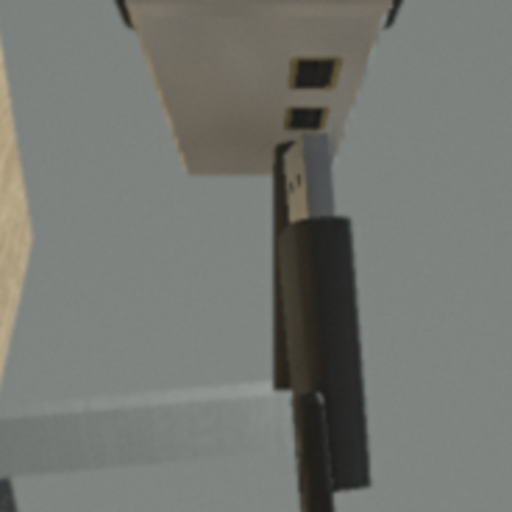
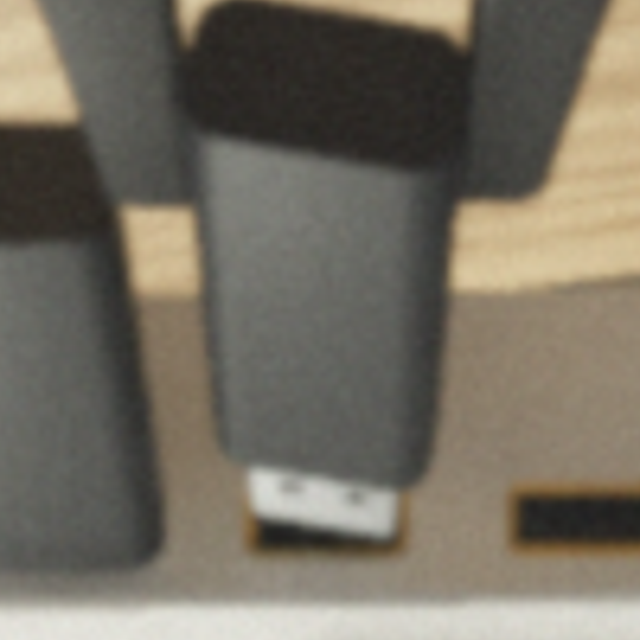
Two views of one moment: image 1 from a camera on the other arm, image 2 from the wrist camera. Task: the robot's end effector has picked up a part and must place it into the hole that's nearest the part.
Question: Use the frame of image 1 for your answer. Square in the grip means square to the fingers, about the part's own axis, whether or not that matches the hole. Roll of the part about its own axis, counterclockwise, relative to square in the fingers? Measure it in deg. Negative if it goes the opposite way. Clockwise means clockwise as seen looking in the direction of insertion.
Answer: -10

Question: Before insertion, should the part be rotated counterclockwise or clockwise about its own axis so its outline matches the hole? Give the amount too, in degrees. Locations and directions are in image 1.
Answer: counterclockwise, 10°

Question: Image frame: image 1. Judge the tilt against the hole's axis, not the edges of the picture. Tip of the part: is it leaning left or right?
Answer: Left.

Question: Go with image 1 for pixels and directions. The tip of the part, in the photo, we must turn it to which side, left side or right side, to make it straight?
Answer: right
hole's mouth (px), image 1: (306, 118)
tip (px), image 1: (305, 143)
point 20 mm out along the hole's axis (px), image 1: (304, 255)
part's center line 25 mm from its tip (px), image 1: (320, 310)
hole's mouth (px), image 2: (326, 522)
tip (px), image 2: (327, 498)
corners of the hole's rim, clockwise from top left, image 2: (254, 495), (398, 494), (399, 548), (254, 549)
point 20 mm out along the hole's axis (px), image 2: (325, 377)
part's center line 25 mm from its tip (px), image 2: (326, 338)
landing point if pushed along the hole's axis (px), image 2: (328, 522)
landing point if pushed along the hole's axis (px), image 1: (306, 118)

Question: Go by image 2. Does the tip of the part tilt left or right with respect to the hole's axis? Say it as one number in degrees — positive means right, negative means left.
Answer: 0
